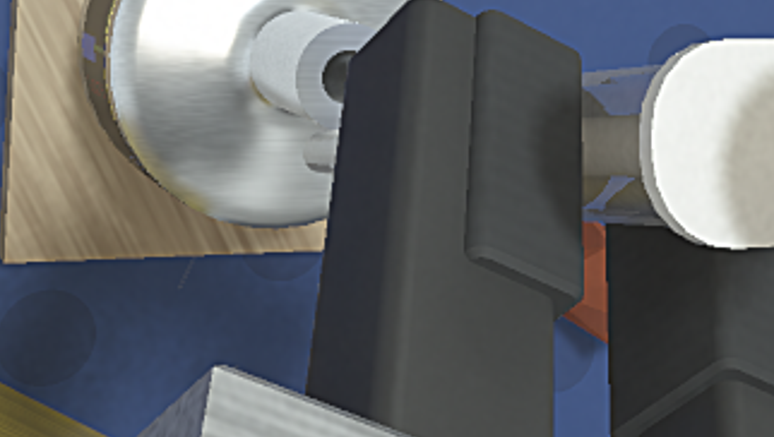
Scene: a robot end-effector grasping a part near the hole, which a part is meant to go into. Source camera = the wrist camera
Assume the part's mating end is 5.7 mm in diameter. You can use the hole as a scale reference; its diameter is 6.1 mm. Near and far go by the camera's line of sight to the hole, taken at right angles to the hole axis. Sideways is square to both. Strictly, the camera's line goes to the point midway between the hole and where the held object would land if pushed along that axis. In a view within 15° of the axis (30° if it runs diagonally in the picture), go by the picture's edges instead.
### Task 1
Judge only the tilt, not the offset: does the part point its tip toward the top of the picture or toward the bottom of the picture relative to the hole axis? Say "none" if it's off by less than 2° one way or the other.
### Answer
Down
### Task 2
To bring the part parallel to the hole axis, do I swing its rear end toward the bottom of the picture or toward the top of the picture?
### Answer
Down
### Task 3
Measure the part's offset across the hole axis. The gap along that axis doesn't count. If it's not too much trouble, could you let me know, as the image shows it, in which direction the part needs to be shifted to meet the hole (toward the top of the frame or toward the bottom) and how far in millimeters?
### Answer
Toward the top of the frame, 8.7 mm
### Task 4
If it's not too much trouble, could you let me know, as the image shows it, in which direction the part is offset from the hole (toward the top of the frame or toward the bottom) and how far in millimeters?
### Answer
Toward the bottom of the frame, 8.7 mm
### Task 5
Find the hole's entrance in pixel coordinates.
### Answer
[348, 77]
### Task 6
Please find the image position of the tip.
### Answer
[322, 152]
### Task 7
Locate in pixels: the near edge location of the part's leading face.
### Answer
[304, 145]
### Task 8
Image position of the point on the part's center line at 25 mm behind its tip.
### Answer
[411, 150]
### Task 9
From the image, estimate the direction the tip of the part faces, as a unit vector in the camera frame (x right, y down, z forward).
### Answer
[-0.47, 0.12, 0.87]
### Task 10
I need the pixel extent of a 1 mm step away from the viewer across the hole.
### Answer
8.5
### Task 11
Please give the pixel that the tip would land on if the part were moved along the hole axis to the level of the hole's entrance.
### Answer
[320, 151]
